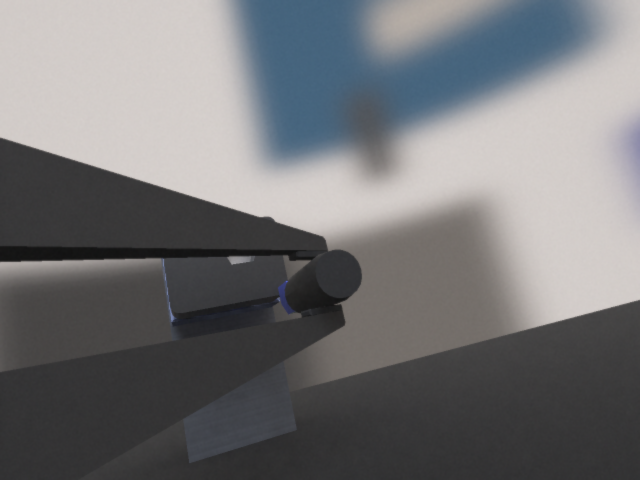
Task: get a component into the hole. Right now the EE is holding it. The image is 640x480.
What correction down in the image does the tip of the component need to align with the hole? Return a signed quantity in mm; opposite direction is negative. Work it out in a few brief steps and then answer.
Tip at [295, 298], hole at [240, 249]
Gap along the axis ≈ 4.1 mm
Pushed straight in, it lands at [293, 299]
Its miss has a component of 47.4 px down in the image
Scale that way ≈ 2.39 px/mm
Offset = 47.4 / 2.39 = 19.8 mm
Final answer: -19.8
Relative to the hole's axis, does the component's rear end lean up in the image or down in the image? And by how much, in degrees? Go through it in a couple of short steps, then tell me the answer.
Tip at [295, 298]
50 mm back along its center line: [336, 274]
If it were straight, that would be at [337, 273]
The difference has a component of 1.4 px down in the image
At about 3.36 px/mm, that's 1.4 / 3.36 = 0.4 mm
Its rear end leans asin(0.4 / 50) = 0° that way
Final answer: 0°
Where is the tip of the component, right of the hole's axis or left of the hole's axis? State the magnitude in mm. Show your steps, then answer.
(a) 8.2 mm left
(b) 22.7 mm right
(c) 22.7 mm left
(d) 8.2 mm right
Tip at [295, 298], hole at [240, 249]
Gap along the axis ≈ 4.1 mm
Pushed straight in, it lands at [293, 299]
Its miss has a component of 54.7 px right
Scale that way ≈ 2.41 px/mm
Offset = 54.7 / 2.41 = 22.7 mm
Final answer: b
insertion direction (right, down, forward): [-0.30, 0.28, 0.91]
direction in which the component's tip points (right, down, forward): [-0.29, 0.27, 0.92]
